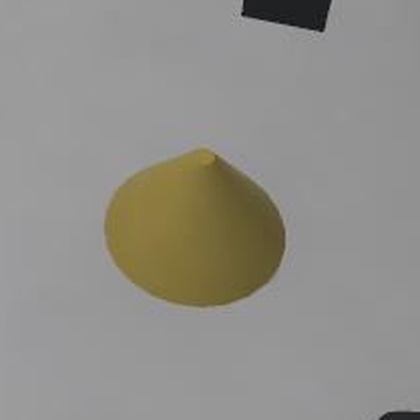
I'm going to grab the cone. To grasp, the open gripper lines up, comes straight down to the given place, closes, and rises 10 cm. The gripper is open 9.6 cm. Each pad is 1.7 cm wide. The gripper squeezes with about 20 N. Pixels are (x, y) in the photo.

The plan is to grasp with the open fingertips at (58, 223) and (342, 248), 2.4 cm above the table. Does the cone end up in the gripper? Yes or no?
No
